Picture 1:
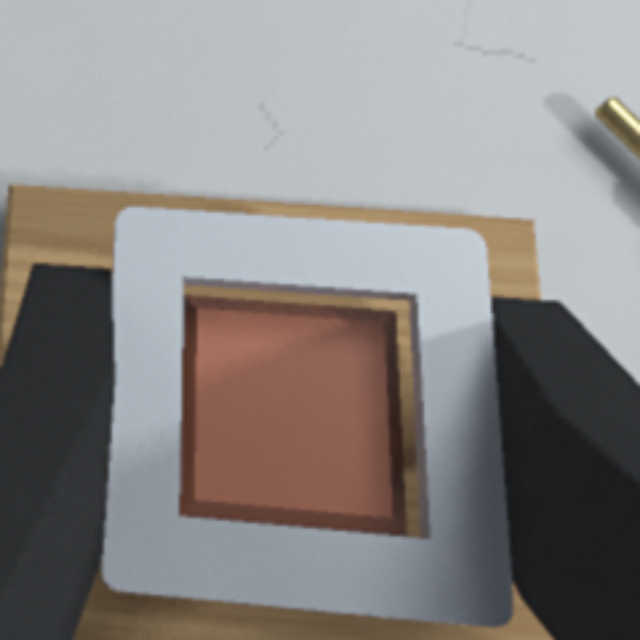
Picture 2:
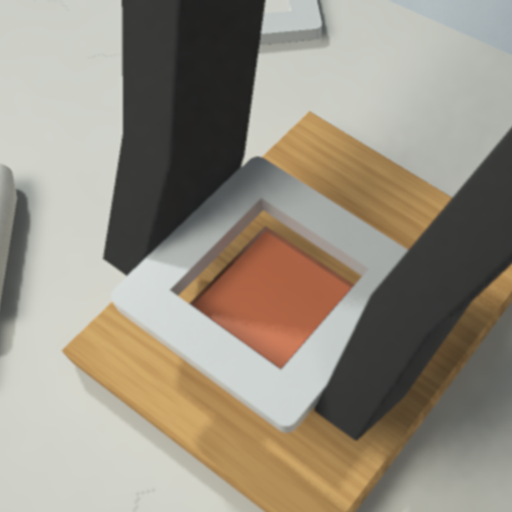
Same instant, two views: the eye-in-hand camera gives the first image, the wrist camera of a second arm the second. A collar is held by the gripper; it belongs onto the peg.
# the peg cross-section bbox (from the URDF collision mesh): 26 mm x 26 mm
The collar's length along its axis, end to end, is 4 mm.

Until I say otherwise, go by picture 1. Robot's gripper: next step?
It's lined up and straight, so slide it straight on.
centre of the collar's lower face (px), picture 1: [295, 406]
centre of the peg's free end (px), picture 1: [291, 409]
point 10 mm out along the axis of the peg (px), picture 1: [307, 396]
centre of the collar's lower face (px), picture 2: [272, 289]
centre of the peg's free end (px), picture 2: [273, 296]
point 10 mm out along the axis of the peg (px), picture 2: [268, 269]
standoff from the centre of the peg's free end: 2.5 mm
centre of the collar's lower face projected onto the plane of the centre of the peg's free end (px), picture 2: [273, 296]
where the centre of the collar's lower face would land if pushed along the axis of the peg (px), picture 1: [291, 409]
